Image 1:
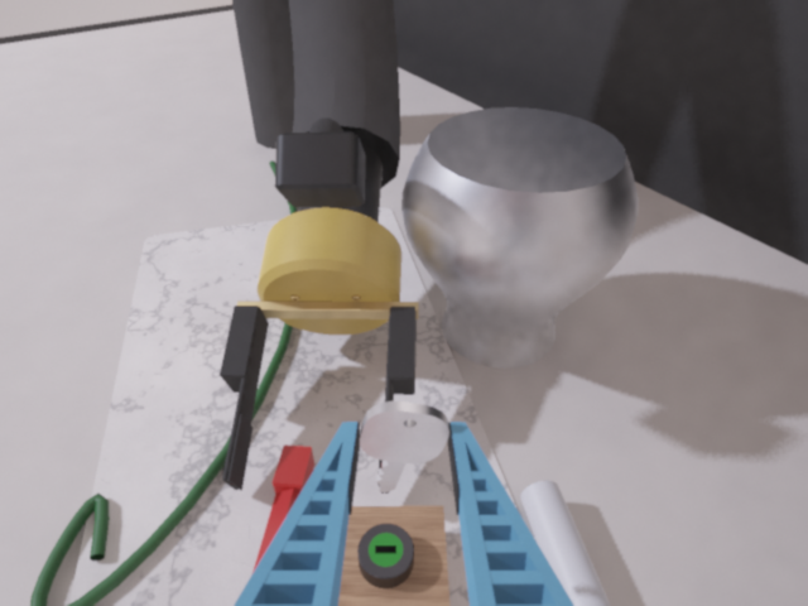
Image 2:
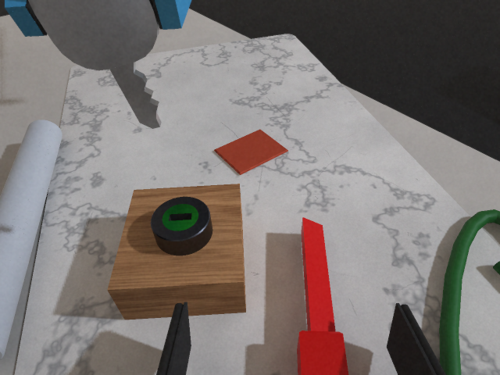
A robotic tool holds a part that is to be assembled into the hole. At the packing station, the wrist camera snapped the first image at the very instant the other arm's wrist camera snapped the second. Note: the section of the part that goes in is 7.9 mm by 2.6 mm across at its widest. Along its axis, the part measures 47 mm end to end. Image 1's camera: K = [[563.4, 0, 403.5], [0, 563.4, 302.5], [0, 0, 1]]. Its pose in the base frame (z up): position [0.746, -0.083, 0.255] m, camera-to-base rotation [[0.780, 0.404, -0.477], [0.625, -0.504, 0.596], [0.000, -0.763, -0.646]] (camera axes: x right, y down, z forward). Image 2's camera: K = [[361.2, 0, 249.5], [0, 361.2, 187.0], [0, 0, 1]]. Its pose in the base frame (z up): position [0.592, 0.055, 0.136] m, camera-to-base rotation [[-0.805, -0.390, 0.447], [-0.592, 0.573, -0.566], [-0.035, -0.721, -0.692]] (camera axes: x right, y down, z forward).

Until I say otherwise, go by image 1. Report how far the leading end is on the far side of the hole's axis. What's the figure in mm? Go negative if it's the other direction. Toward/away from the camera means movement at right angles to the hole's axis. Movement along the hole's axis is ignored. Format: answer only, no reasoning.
+1.1

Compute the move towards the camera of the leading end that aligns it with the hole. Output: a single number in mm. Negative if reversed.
+1.1

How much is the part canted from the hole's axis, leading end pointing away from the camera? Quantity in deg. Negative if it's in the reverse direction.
+2

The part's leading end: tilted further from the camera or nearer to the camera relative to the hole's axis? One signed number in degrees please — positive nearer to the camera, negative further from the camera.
-2

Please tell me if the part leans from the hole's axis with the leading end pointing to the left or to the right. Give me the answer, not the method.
Left

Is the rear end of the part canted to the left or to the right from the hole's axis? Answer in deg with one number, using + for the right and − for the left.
+13
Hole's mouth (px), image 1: (385,549)
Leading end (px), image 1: (382,488)
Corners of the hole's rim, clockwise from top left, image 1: (375,545), (396,545), (396,553), (374,553)
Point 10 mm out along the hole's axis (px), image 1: (385,537)
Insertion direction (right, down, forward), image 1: [0.00, 0.76, 0.65]
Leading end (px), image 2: (157,125)
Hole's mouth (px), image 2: (180,217)
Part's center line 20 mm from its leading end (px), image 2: (124,63)
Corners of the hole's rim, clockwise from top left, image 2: (169,214), (191,213), (191,219), (168,221)
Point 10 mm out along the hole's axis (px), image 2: (175,198)
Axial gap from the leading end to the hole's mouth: 42.8 mm
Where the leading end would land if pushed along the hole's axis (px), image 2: (180,219)
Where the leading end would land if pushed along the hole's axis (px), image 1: (385,546)

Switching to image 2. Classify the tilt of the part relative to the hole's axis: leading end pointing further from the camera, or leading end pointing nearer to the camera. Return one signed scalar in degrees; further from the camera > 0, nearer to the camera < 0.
-5

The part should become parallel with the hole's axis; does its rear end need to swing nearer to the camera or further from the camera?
Nearer
